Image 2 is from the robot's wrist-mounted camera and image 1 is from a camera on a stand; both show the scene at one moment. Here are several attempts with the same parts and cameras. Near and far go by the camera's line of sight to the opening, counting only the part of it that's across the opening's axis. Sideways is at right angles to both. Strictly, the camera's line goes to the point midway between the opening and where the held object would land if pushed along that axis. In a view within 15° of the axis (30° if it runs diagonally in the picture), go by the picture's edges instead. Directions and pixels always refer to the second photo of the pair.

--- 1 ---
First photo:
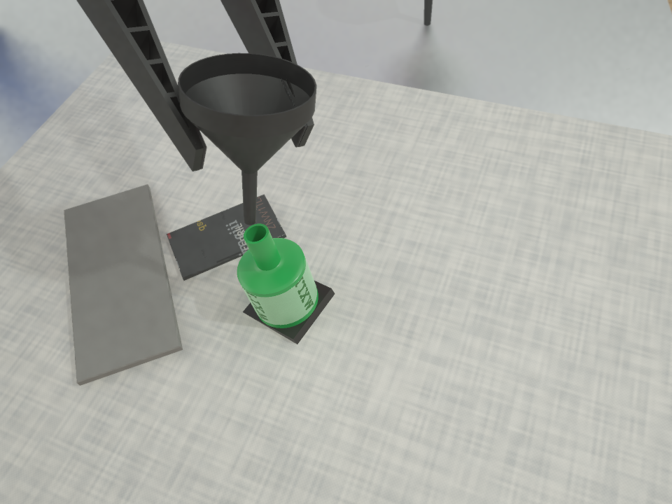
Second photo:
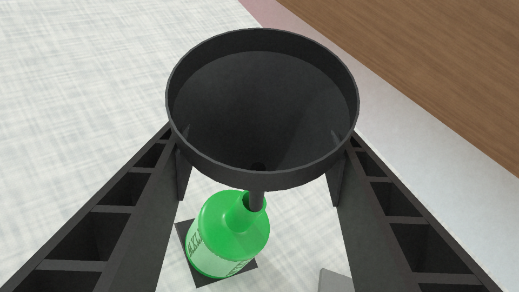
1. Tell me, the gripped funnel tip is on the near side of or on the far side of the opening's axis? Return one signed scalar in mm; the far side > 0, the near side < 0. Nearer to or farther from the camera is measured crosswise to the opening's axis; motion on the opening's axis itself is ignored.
-4.3

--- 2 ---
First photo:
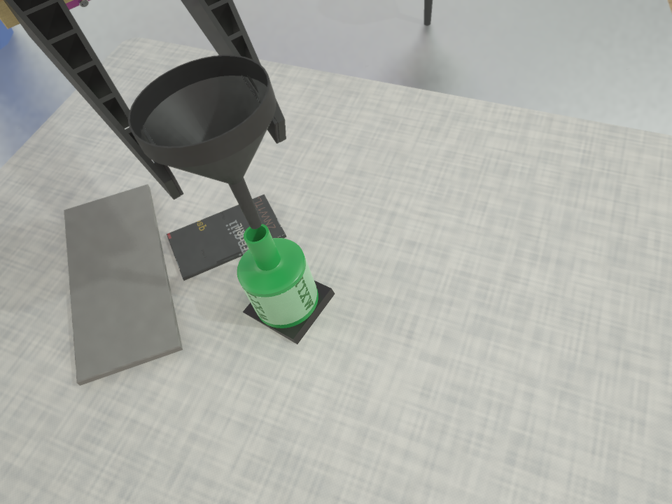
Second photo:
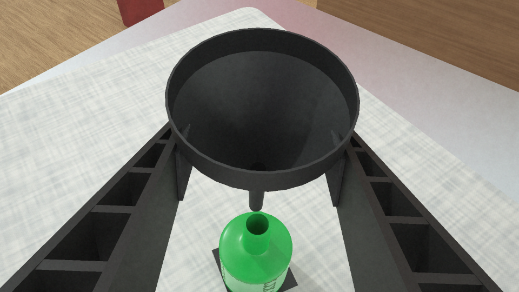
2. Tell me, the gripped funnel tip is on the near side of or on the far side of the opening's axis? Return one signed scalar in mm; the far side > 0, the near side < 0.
4.5
